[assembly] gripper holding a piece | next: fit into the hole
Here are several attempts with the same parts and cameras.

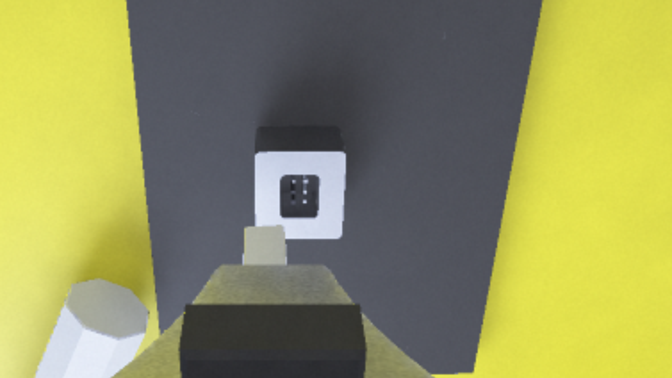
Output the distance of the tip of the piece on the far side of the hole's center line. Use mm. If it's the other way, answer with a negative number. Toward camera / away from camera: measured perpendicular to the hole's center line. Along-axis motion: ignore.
-2
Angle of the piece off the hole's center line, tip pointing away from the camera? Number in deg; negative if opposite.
-1
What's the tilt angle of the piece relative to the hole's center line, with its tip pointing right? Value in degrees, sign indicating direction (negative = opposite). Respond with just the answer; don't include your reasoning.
-1
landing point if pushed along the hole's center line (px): (265, 189)
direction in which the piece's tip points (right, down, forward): [-0.03, -0.58, 0.82]
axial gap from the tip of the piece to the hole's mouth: 22 mm

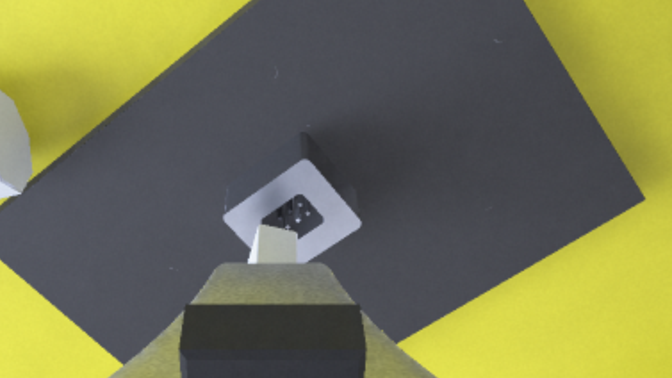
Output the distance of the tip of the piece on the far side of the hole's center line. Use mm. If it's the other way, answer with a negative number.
+1
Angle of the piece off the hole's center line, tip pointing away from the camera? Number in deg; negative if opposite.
0
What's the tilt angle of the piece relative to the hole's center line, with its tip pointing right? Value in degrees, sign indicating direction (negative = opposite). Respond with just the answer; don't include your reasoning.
+1
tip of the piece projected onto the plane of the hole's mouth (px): (272, 224)
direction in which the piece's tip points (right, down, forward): [0.03, -0.56, 0.83]
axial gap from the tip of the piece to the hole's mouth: 9 mm

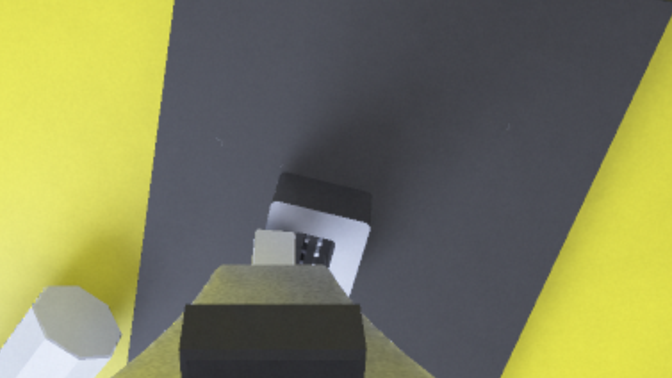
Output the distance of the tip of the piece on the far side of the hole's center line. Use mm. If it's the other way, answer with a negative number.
-1
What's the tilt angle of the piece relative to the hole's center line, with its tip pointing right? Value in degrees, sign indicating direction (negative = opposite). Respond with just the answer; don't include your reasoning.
-6
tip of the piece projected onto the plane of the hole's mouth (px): (274, 248)
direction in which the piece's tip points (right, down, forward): [0.04, -0.54, 0.84]
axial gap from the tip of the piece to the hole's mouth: 1 mm

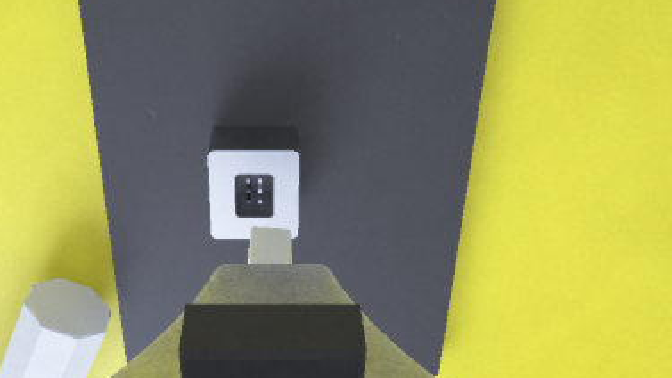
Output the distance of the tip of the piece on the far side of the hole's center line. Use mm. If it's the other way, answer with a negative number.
-1
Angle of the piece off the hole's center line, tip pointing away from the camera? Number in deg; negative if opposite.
0
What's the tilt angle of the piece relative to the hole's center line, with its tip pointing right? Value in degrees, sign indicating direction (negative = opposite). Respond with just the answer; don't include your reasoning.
0
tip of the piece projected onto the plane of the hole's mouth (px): (269, 193)
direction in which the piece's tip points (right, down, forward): [0.00, -0.56, 0.83]
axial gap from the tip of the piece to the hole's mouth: 22 mm

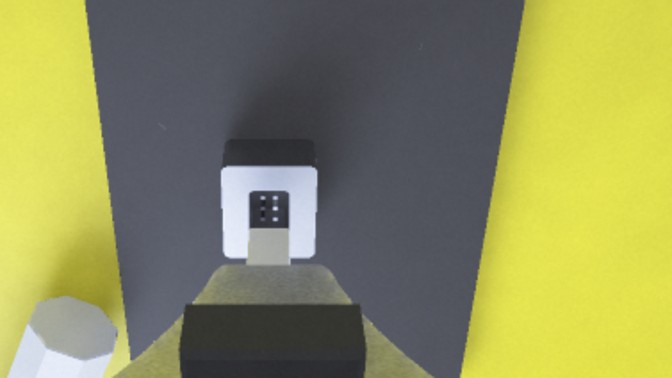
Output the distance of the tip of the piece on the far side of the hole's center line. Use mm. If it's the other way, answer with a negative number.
0
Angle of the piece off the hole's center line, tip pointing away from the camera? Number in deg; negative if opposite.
0
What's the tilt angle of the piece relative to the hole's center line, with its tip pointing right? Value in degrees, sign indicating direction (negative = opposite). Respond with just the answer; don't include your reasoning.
0
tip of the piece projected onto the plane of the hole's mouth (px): (269, 213)
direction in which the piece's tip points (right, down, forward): [0.00, -0.56, 0.83]
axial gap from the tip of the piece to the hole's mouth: 13 mm

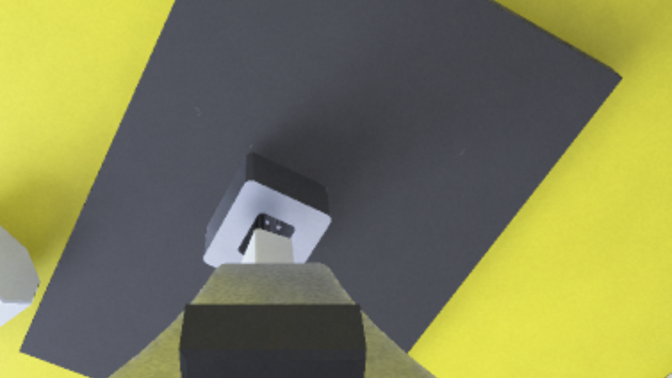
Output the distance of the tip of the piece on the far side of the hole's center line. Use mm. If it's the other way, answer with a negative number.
-2
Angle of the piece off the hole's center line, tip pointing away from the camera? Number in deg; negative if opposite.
+2
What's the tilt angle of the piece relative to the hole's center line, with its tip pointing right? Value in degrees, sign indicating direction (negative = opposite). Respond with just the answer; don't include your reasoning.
-1
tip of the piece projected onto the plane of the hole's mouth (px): (265, 230)
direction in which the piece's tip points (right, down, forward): [-0.03, -0.52, 0.85]
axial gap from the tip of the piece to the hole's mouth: 9 mm
